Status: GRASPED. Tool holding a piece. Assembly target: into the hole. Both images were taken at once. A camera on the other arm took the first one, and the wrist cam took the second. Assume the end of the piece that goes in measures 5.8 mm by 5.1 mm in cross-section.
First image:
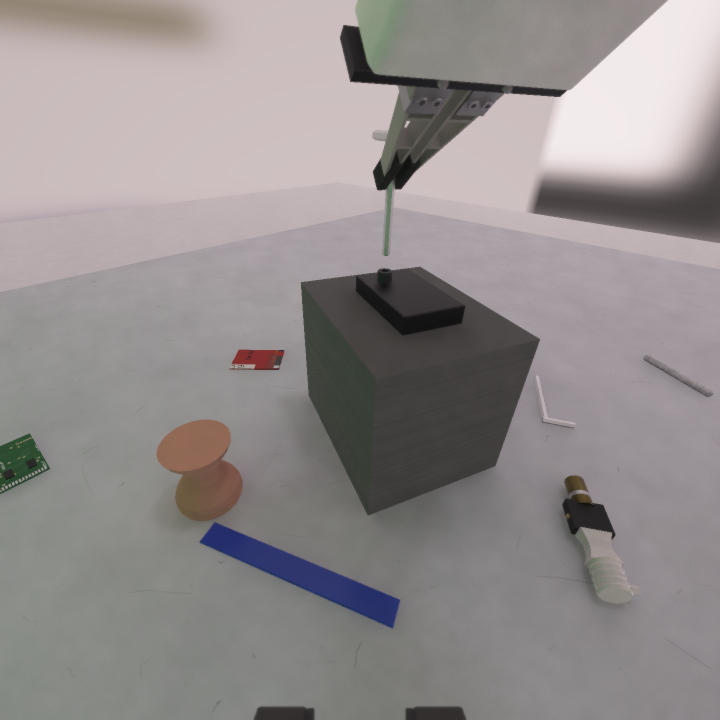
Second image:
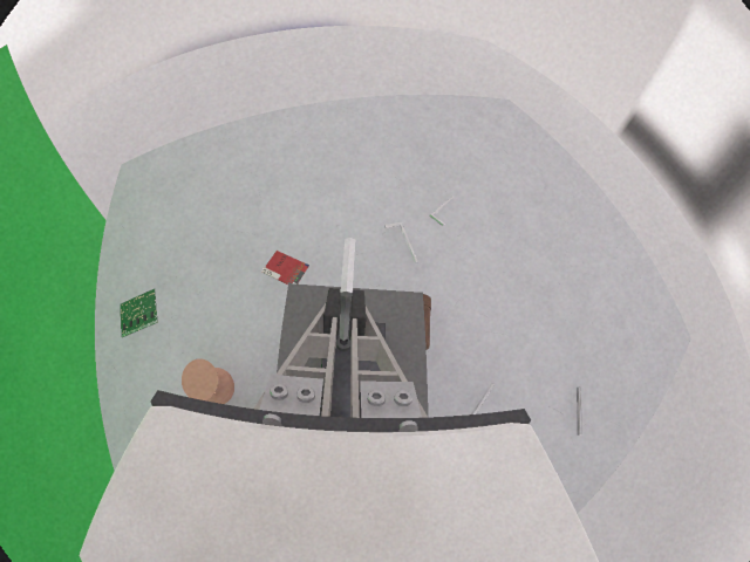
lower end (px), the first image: [385, 254]
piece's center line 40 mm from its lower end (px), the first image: [389, 194]
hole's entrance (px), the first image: [385, 270]
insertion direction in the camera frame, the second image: [-0.13, 0.45, 0.88]
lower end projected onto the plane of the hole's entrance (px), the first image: [384, 270]
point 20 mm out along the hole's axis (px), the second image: [344, 332]
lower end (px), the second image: [343, 336]
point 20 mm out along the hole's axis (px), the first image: [386, 243]

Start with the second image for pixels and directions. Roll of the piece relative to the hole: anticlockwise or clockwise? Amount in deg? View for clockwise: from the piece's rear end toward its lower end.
Hard to tell from this view: somewhere between 7 deg clockwise and 28 deg anticlockwise. I'd look again from closer, or from another side.
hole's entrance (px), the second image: [343, 341]
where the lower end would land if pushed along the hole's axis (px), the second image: [343, 341]
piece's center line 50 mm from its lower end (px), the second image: [345, 307]

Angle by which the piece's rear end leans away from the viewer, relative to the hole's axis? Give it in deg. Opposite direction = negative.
0
